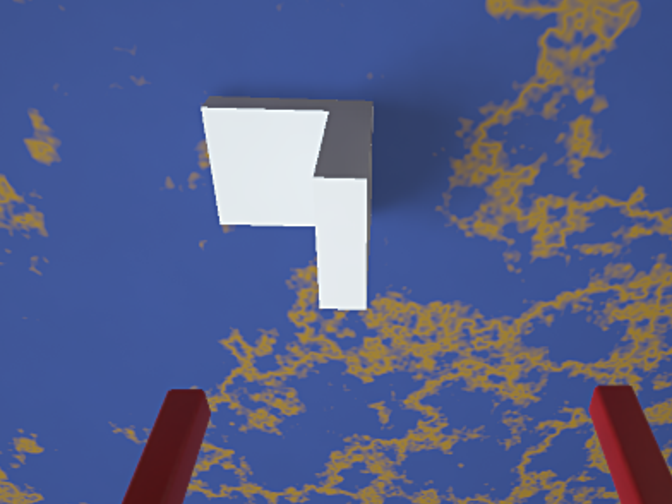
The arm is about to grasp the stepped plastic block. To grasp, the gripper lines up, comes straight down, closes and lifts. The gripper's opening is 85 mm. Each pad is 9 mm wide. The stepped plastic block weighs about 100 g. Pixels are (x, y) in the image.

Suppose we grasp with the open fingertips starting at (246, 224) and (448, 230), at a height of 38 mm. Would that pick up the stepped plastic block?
Yes.
